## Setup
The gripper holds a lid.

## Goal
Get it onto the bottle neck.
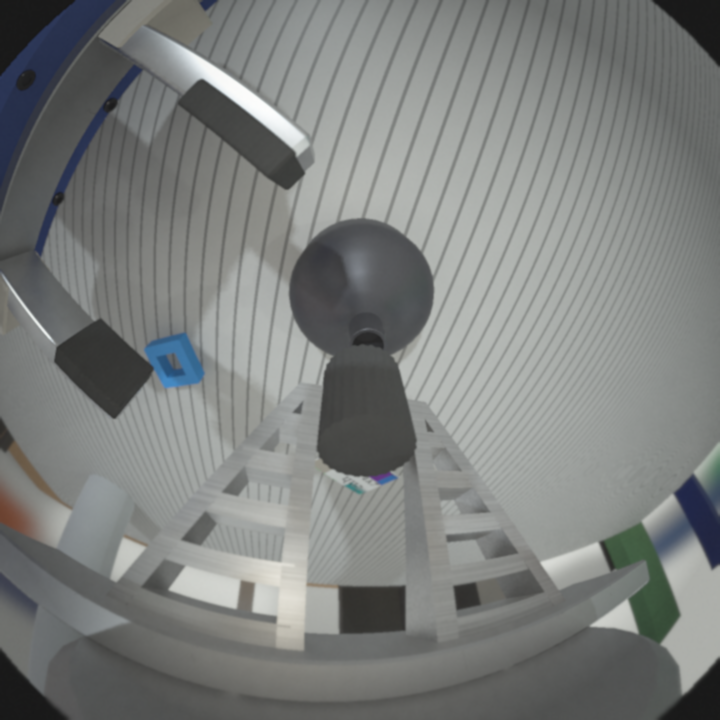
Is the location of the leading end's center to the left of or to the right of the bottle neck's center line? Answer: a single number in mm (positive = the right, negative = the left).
-2.3

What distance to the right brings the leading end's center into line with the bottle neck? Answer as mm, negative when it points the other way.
+2.3

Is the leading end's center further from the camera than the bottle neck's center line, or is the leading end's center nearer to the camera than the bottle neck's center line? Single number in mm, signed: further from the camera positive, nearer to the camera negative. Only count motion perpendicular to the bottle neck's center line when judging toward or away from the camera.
+0.3
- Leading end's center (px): (361, 377)
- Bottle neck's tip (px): (368, 346)
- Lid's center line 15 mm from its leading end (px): (365, 424)
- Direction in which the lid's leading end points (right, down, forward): [-0.05, -0.56, 0.83]
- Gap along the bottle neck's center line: 13.5 mm
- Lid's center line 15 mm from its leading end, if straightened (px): (365, 424)
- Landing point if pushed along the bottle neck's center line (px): (359, 348)
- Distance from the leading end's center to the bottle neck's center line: 2.3 mm
